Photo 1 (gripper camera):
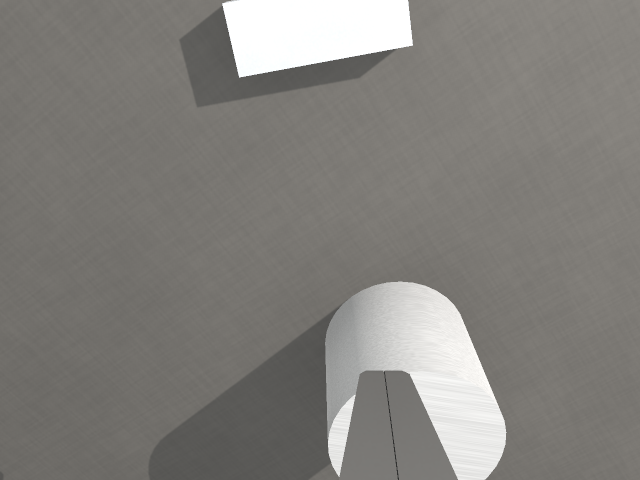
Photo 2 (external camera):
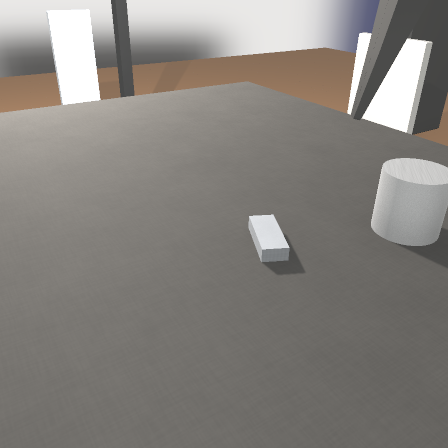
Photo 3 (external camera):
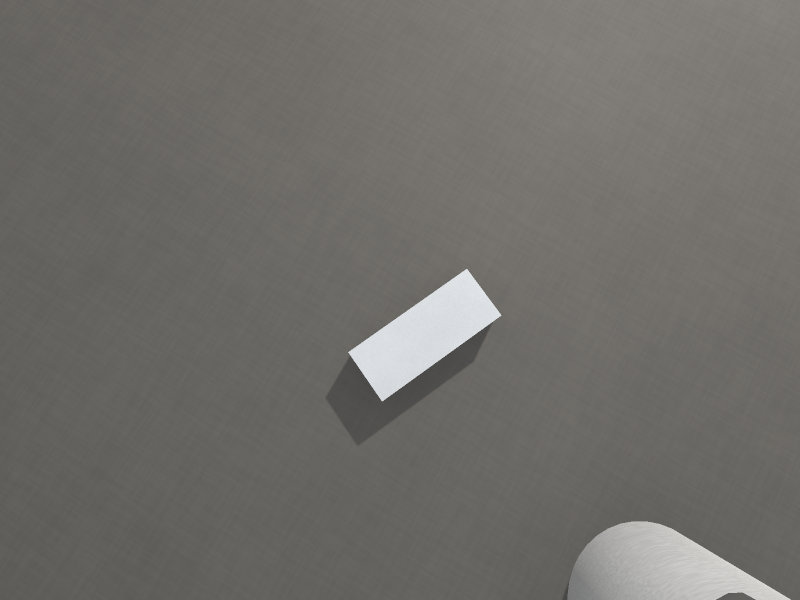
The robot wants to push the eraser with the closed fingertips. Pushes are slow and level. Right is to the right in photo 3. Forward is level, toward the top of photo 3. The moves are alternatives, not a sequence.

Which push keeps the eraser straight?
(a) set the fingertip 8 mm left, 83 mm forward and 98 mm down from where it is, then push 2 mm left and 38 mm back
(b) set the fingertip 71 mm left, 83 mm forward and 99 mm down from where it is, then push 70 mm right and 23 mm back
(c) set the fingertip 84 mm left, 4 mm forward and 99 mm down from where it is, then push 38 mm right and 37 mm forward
(c)
